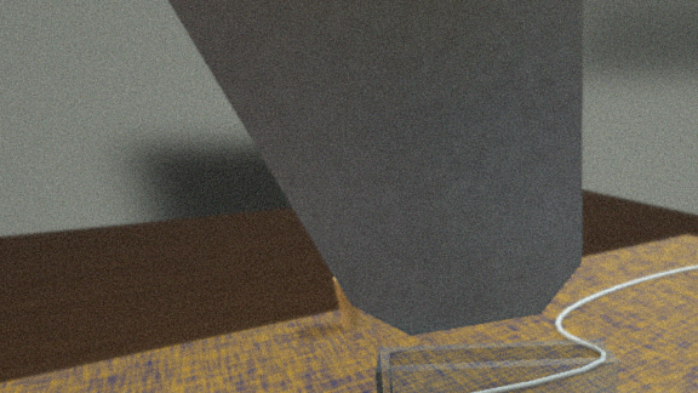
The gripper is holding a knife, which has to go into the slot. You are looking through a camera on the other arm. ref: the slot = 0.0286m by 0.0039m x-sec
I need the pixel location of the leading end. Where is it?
(473, 322)
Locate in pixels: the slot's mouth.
(495, 354)
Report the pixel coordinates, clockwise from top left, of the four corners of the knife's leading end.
(410, 330), (539, 308), (540, 314), (410, 335)
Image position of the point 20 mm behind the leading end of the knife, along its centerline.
(435, 190)
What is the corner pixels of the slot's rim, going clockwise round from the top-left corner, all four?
(390, 351), (593, 343), (604, 356), (388, 365)
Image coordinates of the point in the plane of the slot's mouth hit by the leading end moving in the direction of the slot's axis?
(473, 359)
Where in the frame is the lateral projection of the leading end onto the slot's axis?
(496, 318)
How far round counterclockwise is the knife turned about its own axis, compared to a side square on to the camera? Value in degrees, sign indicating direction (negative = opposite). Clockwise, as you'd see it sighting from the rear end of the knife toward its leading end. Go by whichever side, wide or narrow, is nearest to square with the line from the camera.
-8.7
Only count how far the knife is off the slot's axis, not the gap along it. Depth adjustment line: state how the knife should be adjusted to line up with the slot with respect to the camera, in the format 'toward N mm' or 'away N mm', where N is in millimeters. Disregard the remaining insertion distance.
away 1.6 mm
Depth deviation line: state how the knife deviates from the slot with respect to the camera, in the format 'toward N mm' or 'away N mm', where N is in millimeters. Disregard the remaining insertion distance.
toward 1.6 mm
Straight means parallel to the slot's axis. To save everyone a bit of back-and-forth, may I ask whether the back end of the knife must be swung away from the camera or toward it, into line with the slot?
Away
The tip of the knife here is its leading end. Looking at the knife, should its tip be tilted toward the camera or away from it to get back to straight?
toward
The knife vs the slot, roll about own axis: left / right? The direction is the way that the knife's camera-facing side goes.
left
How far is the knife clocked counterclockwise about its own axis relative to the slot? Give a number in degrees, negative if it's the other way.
-5.7
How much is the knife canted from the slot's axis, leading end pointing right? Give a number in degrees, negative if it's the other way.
+10.1
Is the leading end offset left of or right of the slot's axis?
left
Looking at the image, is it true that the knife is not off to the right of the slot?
Yes
